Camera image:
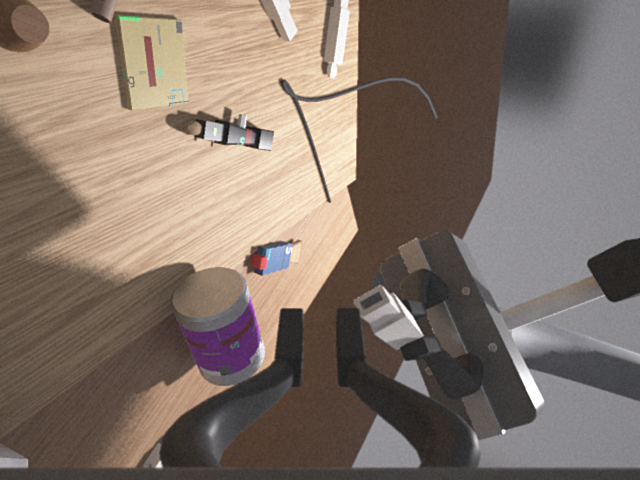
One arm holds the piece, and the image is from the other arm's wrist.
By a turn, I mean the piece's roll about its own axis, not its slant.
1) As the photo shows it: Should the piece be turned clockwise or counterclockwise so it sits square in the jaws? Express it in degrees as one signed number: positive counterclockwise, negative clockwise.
-8
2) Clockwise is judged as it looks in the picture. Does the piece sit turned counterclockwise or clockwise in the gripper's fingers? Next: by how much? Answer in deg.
8° counterclockwise
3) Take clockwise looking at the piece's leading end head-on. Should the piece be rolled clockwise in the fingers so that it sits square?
Yes
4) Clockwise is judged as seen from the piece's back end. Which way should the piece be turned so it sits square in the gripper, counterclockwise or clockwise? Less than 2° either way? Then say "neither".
Counterclockwise
